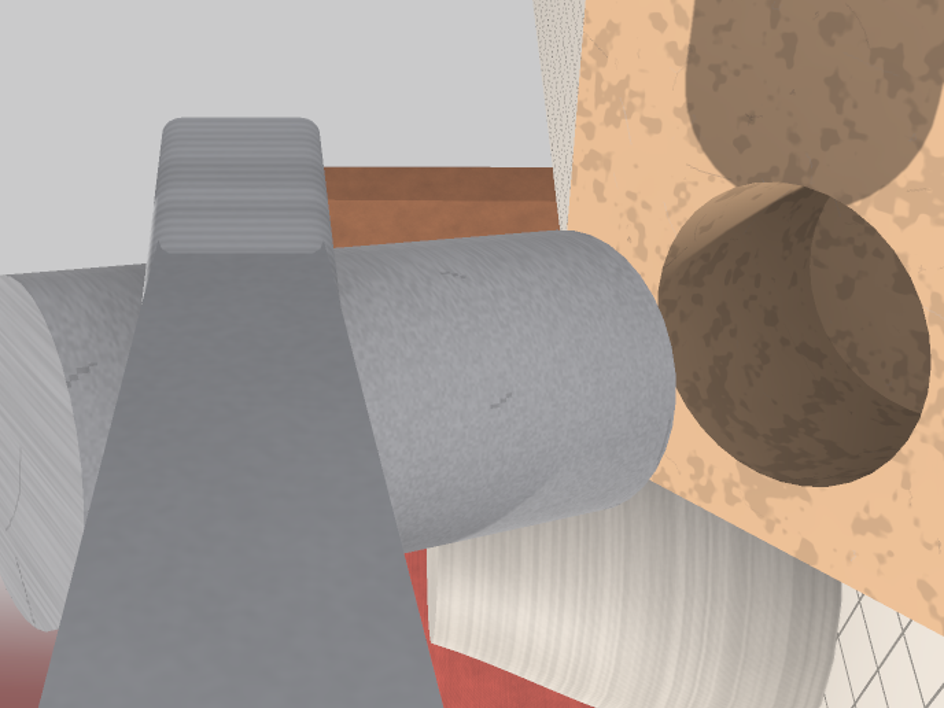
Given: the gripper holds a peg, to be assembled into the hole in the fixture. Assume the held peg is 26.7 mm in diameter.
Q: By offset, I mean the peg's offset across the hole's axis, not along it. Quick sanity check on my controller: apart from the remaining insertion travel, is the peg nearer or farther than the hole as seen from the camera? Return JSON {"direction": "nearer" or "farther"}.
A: {"direction": "farther"}
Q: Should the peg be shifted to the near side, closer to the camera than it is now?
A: Yes
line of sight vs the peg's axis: 48 deg
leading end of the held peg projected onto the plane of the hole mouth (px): (747, 312)
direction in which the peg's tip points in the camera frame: [0.88, -0.10, 0.46]
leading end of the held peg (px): (567, 371)
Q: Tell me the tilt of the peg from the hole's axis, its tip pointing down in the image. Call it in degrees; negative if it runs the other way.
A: 7
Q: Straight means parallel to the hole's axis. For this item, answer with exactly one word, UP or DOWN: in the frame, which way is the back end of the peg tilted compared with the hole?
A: UP
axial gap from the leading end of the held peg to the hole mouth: 25.7 mm
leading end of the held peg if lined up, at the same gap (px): (598, 399)
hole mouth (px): (780, 336)
